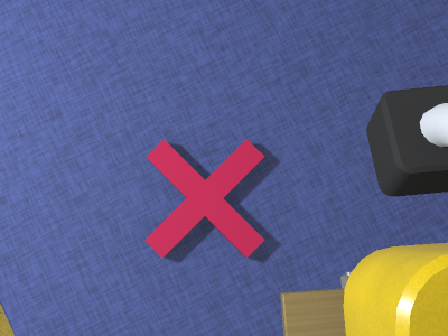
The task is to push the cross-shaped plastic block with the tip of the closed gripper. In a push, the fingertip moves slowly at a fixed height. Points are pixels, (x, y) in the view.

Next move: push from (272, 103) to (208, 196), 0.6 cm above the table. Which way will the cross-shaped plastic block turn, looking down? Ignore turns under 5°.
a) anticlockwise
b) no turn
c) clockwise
b
